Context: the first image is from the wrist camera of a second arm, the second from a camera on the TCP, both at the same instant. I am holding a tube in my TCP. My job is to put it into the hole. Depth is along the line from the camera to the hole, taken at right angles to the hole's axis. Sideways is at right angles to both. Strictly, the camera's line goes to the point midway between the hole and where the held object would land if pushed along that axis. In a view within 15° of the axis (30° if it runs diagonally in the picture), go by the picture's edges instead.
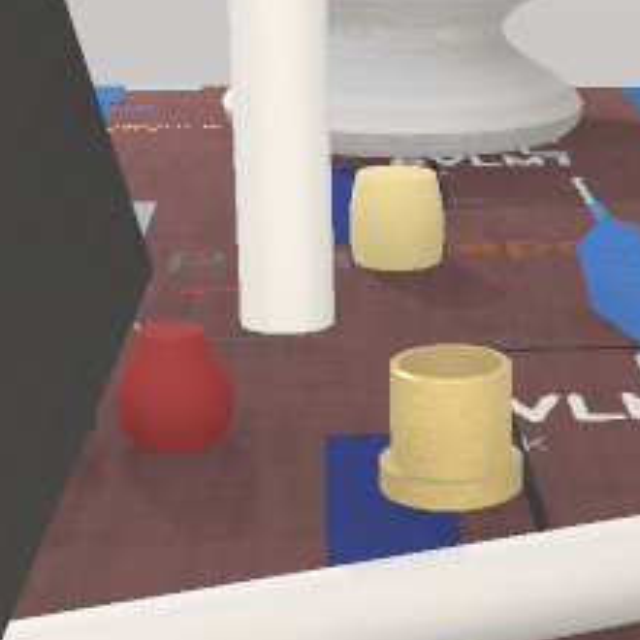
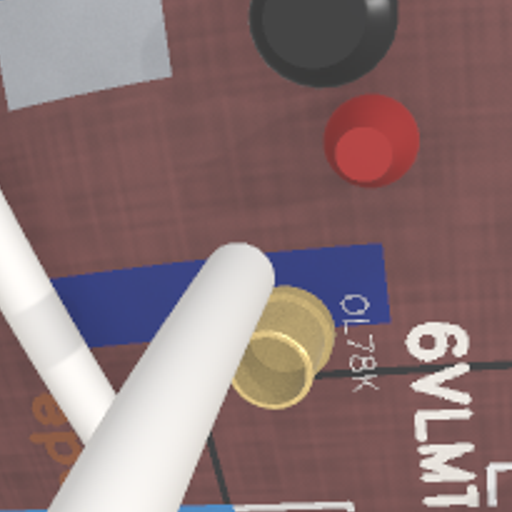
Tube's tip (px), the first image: x=287, y=321
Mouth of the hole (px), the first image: x=450, y=361
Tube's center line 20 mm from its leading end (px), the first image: x=284, y=201
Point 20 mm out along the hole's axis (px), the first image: x=449, y=246
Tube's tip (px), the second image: x=239, y=277
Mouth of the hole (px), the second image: x=269, y=371
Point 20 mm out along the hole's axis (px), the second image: x=249, y=417
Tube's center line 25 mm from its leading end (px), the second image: x=209, y=328
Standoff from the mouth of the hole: 8 mm
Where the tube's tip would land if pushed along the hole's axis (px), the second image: x=248, y=263
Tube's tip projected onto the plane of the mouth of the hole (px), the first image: x=289, y=366
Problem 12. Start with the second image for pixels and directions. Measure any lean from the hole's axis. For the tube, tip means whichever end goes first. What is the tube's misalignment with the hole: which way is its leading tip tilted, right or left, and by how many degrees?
Left, 2 degrees
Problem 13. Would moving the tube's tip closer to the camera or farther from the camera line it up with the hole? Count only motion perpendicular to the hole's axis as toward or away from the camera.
Farther
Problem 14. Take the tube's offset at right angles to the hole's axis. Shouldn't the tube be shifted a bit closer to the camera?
No
